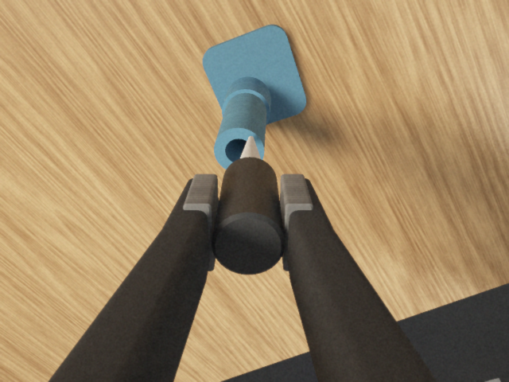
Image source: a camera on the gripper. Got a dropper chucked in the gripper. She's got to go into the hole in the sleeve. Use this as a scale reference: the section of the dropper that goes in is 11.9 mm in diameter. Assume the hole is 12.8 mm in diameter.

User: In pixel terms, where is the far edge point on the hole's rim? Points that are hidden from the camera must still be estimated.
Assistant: [237, 163]

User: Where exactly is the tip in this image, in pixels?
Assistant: [251, 138]

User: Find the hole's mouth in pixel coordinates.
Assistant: [239, 151]

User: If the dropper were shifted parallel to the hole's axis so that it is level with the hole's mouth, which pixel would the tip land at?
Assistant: [251, 135]

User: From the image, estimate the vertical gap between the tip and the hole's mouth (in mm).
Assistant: 3 mm

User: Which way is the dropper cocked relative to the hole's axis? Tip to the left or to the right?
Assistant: left

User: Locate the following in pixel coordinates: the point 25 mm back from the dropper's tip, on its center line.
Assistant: [250, 158]

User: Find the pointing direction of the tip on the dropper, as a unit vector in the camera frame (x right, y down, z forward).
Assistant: [0.00, -0.42, 0.91]

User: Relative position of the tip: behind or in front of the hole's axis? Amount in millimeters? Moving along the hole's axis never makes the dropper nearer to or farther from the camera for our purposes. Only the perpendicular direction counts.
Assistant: in front, 9 mm

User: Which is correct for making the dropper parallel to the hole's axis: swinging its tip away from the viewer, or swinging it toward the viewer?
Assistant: toward

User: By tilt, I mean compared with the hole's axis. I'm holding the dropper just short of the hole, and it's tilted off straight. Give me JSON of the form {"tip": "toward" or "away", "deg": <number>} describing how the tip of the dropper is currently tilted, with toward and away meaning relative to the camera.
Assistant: {"tip": "away", "deg": 7}

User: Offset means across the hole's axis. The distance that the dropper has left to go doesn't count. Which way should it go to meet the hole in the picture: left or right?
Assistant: Left

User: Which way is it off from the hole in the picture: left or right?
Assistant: Right

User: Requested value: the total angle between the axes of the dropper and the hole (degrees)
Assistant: 8 degrees
